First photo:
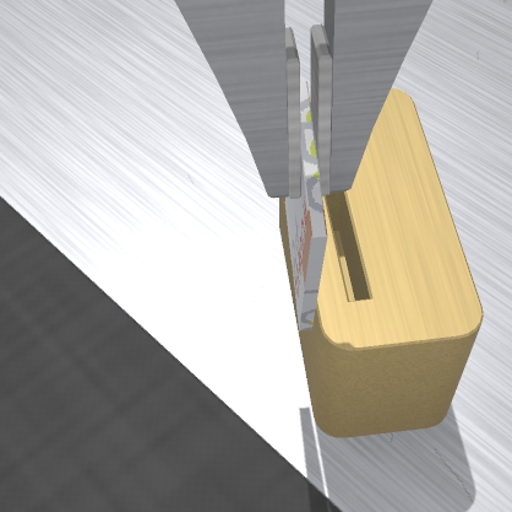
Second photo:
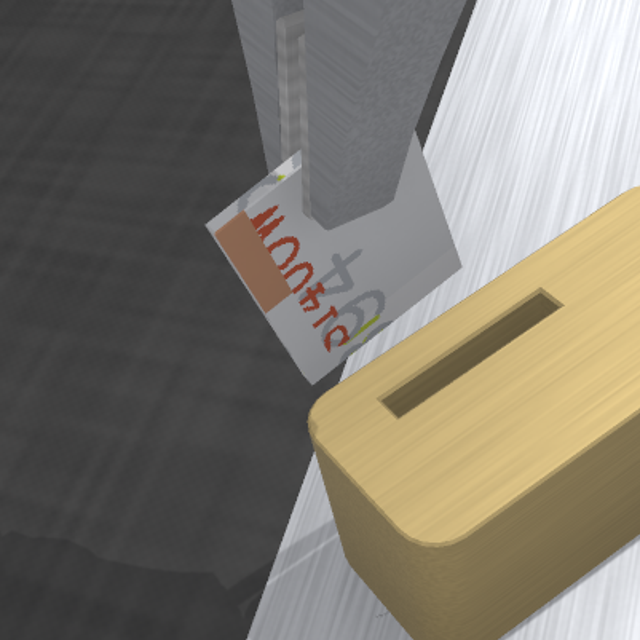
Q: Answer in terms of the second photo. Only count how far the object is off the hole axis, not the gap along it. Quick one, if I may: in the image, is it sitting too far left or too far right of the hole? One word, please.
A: left
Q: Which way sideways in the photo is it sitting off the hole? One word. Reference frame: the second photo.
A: left
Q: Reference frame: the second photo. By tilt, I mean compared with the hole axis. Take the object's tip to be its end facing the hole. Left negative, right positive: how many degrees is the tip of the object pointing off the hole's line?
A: 9°
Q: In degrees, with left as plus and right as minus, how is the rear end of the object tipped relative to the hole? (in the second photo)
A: +9°
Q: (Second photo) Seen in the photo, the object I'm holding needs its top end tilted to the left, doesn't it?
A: No
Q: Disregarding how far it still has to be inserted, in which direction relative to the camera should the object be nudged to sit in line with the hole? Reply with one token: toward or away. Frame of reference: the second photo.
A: toward
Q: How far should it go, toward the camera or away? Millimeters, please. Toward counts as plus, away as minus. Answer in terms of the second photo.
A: +4 mm
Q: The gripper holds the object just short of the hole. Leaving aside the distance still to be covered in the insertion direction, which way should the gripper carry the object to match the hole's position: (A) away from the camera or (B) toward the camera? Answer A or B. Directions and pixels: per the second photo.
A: B
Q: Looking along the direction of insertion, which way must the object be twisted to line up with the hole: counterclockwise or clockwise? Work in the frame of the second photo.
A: counterclockwise
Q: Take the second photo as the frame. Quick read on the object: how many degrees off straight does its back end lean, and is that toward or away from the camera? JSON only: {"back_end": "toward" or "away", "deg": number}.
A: {"back_end": "toward", "deg": 6}
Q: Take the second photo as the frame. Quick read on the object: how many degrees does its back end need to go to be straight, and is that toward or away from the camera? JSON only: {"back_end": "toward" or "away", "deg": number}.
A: {"back_end": "away", "deg": 6}
